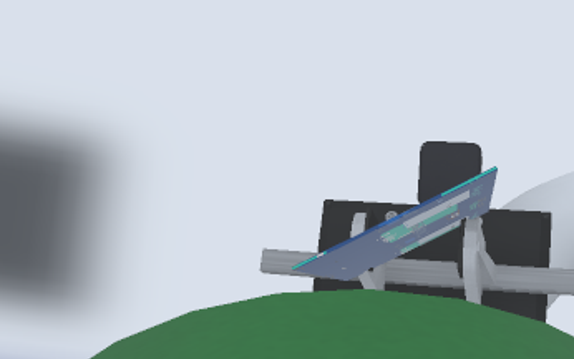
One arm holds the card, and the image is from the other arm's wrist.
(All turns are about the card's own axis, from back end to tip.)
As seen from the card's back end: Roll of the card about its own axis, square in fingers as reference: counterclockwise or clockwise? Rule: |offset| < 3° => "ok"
Clockwise

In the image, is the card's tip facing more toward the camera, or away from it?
Toward

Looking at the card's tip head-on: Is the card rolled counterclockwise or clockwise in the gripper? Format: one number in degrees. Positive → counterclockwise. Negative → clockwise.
30

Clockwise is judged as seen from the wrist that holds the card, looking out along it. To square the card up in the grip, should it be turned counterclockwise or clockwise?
Counterclockwise

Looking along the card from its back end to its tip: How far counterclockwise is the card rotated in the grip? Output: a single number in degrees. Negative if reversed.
-30
